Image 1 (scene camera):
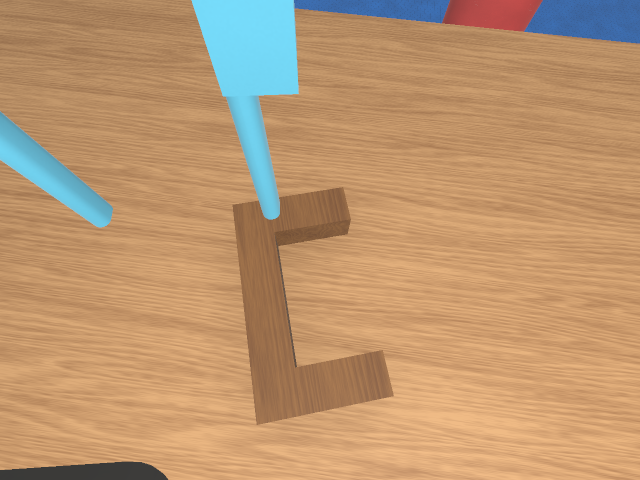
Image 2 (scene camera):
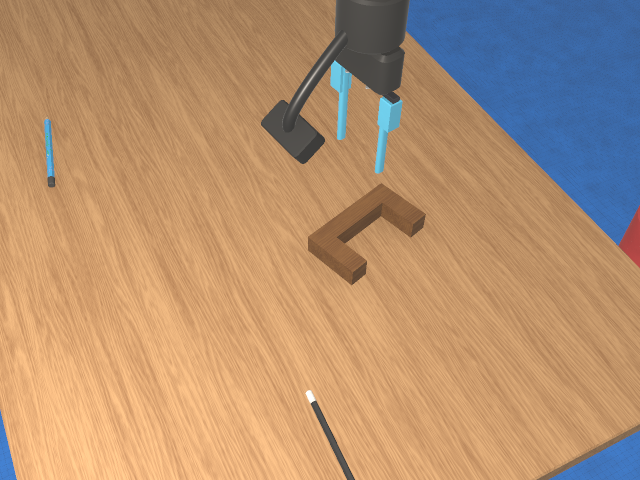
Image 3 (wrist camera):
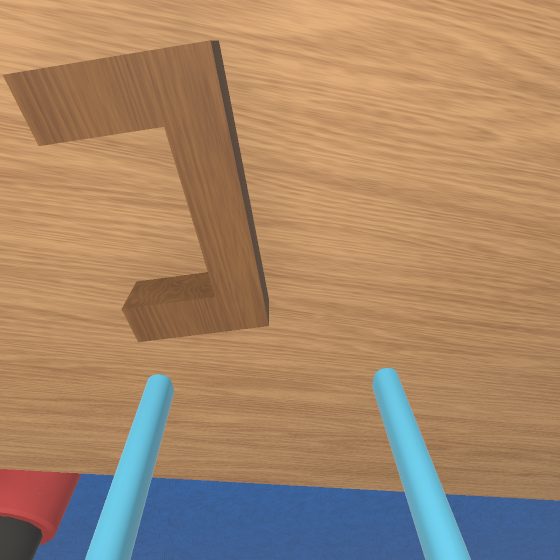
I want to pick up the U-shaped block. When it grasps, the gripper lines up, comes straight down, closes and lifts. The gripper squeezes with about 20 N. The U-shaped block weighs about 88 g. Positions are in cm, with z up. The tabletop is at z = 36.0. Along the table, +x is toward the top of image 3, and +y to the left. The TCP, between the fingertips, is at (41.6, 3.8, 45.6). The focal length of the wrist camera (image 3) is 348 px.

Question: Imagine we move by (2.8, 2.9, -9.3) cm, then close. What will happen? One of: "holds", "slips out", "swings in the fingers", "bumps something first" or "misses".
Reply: holds

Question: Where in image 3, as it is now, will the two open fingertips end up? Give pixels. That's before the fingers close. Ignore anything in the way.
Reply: (146, 195) and (275, 193)

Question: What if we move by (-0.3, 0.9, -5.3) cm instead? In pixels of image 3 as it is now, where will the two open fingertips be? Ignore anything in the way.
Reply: (181, 293) and (322, 289)

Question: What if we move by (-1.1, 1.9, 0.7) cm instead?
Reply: (115, 422) and (314, 416)

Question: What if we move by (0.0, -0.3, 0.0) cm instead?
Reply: (183, 382) and (380, 376)

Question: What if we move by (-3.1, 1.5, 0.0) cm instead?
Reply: (146, 439) and (319, 433)
